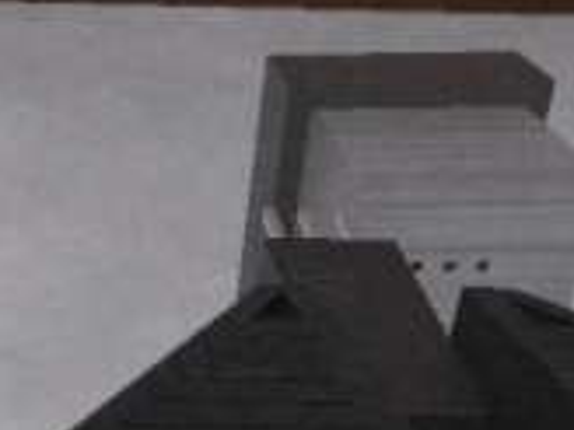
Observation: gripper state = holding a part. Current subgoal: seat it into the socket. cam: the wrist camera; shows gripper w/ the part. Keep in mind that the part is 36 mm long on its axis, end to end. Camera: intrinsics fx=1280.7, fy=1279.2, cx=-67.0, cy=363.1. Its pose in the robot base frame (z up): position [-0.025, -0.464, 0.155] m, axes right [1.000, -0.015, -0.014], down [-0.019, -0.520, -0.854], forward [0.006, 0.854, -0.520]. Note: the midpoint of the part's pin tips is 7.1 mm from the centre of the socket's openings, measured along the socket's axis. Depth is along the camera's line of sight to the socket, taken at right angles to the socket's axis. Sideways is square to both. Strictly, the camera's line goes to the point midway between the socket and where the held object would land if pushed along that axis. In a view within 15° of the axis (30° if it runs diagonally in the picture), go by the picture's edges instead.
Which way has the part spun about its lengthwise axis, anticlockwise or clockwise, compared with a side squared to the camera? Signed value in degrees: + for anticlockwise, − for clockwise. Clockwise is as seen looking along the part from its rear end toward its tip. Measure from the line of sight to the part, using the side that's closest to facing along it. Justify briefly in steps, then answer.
Across its tip, its midline runs from [262, 213] to [346, 214]
Square to the camera, that would run from [264, 231] to [345, 196]
So it's rolled about 29° clockwise
So: -29

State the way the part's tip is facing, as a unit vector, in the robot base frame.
[0.06, 1.00, 0.03]

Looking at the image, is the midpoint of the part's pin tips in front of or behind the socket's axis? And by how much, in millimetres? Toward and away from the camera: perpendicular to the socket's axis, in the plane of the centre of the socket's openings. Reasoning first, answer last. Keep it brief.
Tip at [304, 213], socket at [451, 267]
Gap along the axis ≈ 7.1 mm
Pushed straight in, it lands at [286, 184]
Its miss has a component of 161.0 px toward the viewer
Scale that way ≈ 8.31 px/mm
Offset = 161.0 / 8.31 = 19.4 mm
So: in front, 19.4 mm

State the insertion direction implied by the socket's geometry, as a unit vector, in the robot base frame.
[0.00, 1.00, 0.00]

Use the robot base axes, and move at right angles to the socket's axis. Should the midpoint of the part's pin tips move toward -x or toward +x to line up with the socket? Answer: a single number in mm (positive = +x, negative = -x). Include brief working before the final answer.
Move to the right ≈ 8.3 mm, along [0.78, 0.00, 0.63]
Move away from the viewer ≈ 19.4 mm, along [0.63, 0.00, -0.78]
x: 8.3 × 0.78 + 19.4 × 0.63 = 18.7 mm
So: +18.7

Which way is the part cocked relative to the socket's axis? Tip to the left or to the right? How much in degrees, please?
right, 4°

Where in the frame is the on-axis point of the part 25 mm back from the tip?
[366, 353]

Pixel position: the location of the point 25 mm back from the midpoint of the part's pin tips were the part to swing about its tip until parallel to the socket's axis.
[387, 345]

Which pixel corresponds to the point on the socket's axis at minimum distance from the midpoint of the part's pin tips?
[476, 300]
